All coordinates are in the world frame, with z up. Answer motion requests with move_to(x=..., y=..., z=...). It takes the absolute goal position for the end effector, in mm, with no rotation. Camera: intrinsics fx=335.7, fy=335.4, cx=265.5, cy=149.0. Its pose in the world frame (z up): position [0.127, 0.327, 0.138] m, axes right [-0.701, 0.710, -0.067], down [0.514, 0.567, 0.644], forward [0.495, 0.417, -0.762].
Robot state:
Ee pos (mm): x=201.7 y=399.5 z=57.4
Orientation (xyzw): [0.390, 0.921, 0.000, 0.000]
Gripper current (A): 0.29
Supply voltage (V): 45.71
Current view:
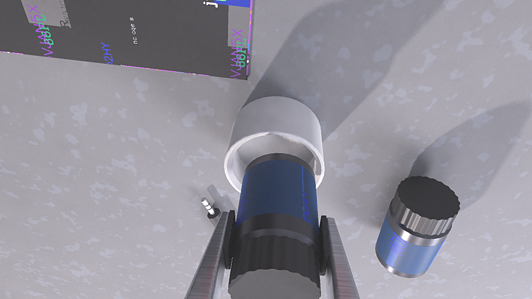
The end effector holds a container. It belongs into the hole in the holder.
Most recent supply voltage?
45.71 V
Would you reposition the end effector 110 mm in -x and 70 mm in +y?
move_to(x=91.7, y=469.5, z=57.4)
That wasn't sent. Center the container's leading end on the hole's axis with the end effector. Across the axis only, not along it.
move_to(x=202.9, y=397.0, z=57.4)
